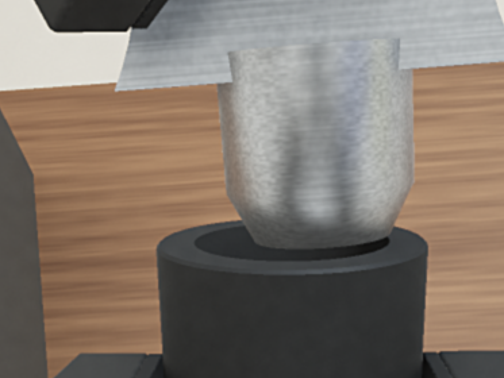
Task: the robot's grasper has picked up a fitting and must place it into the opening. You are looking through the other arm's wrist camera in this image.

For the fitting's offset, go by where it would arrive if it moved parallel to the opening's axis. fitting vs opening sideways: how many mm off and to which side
3.6 mm, right
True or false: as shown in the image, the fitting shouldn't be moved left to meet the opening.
False
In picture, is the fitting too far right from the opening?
Yes
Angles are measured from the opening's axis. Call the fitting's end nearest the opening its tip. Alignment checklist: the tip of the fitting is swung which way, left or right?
right
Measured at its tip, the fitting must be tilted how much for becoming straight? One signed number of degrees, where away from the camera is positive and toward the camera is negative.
+2°
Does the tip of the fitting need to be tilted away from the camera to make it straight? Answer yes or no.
yes
